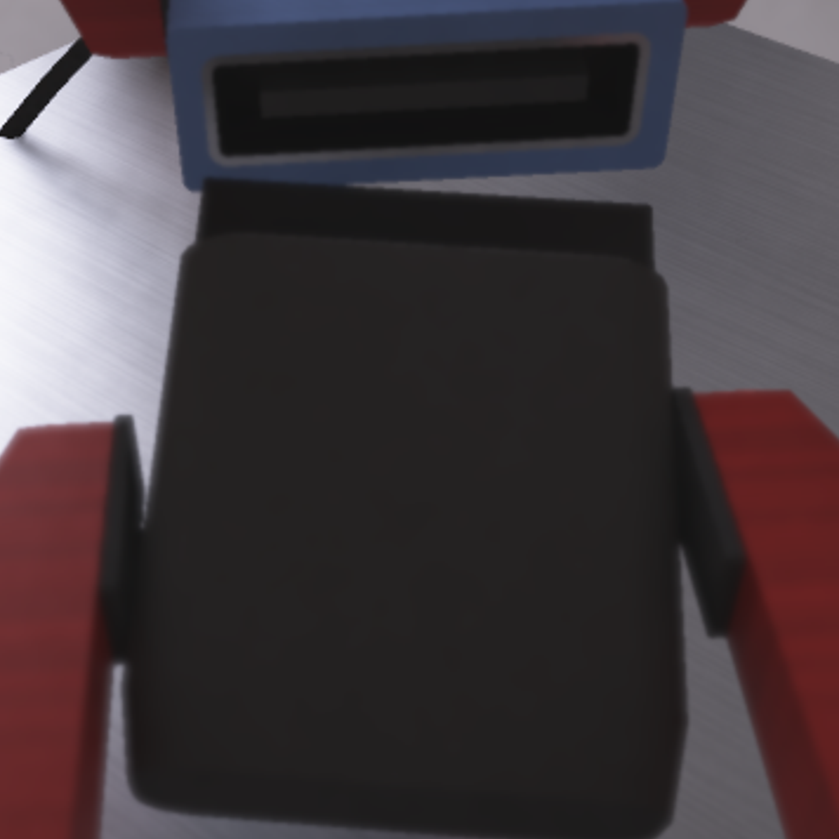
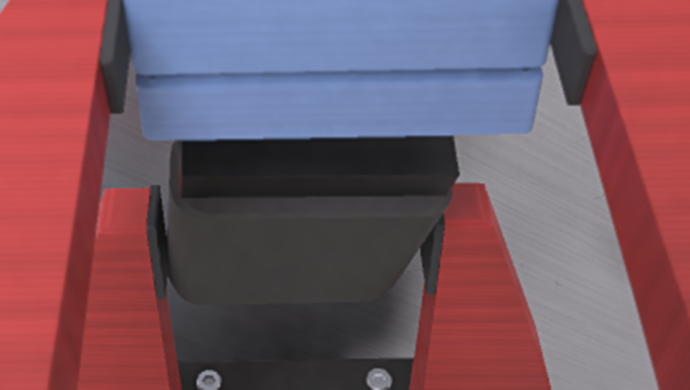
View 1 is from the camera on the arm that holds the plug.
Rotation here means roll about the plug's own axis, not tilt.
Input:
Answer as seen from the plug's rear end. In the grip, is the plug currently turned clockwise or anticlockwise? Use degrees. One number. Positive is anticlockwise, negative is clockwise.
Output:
-2
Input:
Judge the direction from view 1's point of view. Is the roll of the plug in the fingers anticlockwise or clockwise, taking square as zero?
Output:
Clockwise
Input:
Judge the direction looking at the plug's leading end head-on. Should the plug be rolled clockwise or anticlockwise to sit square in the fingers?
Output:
Clockwise
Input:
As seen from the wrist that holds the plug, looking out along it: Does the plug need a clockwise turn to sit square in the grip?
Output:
No
